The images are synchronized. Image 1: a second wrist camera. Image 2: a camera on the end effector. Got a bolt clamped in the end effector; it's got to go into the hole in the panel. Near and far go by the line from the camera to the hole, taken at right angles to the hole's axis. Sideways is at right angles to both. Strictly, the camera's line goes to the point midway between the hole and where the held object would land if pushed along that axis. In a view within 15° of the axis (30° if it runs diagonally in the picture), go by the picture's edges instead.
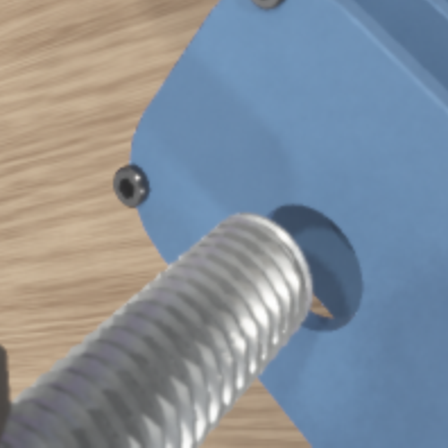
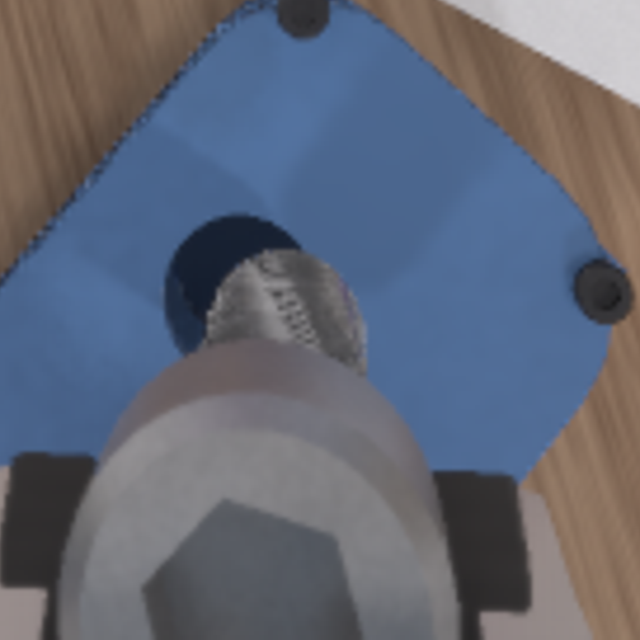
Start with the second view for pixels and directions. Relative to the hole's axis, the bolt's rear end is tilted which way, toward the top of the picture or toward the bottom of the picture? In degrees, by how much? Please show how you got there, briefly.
Leading end at [286, 329]
50 mm back along its center line: [266, 517]
If it were straight, that would be at [297, 505]
The difference has a component of 13.2 px toward the bottom of the picture
At about 15.88 px/mm, that's 13.2 / 15.88 = 0.8 mm
Its rear end leans asin(0.8 / 50) = 1° that way, so its leading end points toward the top of the picture
=> down, 1 degree
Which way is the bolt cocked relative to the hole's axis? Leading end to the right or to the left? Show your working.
Leading end at [286, 329]
50 mm back along its center line: [266, 517]
If it were straight, that would be at [297, 505]
The difference has a component of 31.4 px to the left
At about 14.02 px/mm, that's 31.4 / 14.02 = 2.2 mm
Its rear end leans asin(2.2 / 50) = 3° that way, so its leading end points to the right
=> right
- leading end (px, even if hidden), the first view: [261, 270]
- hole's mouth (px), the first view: [306, 267]
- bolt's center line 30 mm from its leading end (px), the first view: [111, 421]
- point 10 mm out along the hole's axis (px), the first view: [269, 303]
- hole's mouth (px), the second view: [241, 299]
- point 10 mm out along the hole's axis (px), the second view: [239, 322]
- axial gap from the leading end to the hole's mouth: 11.3 mm
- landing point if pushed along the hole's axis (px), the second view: [285, 303]
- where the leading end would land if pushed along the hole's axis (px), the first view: [305, 232]
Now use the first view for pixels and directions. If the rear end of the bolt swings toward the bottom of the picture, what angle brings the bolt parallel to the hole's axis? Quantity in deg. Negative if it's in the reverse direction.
-3
